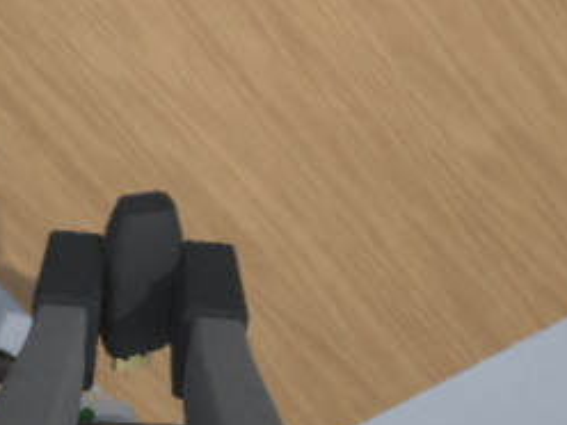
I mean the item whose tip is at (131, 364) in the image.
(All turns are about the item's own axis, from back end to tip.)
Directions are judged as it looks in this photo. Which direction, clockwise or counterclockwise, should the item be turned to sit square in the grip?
clockwise

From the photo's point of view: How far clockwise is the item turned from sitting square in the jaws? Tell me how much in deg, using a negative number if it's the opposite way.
-21

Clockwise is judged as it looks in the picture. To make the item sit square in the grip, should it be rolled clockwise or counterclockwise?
clockwise

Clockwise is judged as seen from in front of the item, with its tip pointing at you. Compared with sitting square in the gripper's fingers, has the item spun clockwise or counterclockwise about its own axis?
clockwise
